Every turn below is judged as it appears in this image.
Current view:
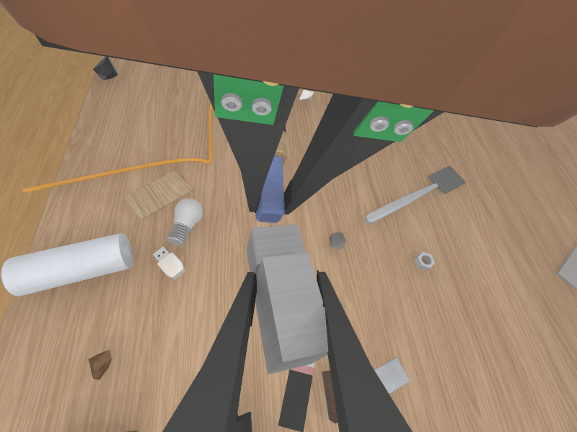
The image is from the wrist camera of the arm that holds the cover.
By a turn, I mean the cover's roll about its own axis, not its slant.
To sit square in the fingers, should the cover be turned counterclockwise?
yes

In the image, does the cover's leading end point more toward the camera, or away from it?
away
